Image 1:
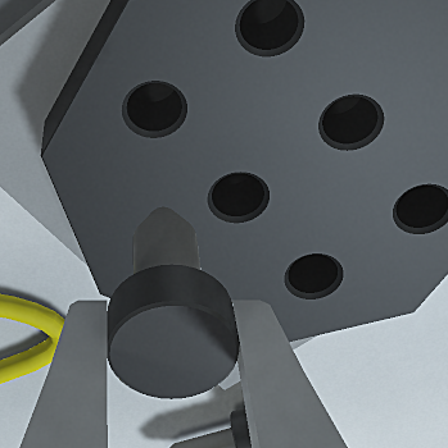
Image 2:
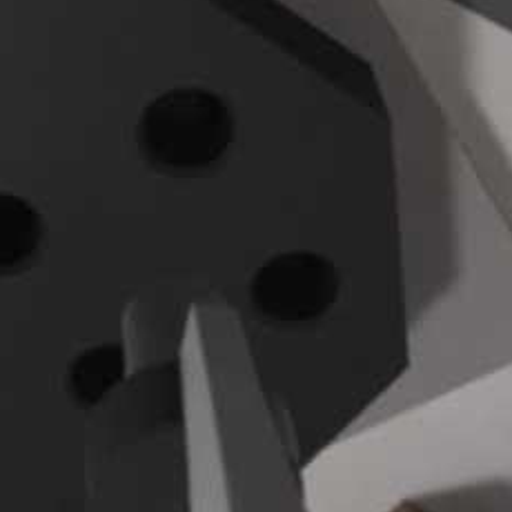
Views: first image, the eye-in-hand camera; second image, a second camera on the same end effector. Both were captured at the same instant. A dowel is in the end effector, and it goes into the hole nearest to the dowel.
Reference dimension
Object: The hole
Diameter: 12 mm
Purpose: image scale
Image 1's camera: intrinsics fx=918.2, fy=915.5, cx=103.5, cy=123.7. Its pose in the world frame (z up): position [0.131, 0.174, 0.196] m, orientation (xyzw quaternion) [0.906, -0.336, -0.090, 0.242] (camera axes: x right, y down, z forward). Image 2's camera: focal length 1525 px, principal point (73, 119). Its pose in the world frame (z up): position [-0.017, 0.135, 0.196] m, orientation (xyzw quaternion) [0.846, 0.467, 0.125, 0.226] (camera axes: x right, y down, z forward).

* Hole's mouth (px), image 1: (154, 109)
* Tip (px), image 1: (163, 217)
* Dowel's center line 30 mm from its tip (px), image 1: (171, 329)
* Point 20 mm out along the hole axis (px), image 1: (159, 159)
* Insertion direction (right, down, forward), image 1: [0.00, -0.50, 0.87]
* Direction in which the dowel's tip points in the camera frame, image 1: [0.01, -0.50, 0.87]
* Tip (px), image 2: (172, 283)
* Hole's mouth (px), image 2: (189, 133)
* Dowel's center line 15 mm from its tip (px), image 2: (181, 367)
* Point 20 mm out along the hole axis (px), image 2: (200, 218)
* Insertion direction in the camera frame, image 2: [0.00, -0.50, 0.87]
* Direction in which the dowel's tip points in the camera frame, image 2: [0.00, -0.49, 0.87]
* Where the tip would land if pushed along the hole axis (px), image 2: (158, 130)
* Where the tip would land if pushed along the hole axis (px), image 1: (154, 126)
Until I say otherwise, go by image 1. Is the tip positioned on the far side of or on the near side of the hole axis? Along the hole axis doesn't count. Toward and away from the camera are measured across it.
Far side
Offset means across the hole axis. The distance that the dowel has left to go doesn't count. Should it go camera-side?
Yes.
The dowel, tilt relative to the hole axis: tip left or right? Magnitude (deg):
Right, 1°
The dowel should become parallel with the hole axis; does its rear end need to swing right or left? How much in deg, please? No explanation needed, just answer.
Right, 1°
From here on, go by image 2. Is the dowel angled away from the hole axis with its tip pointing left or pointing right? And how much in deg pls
0°
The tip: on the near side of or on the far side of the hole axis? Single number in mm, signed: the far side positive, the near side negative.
-1.0
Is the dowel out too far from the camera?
No
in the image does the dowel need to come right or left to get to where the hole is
right
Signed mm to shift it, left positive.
-4.0 mm
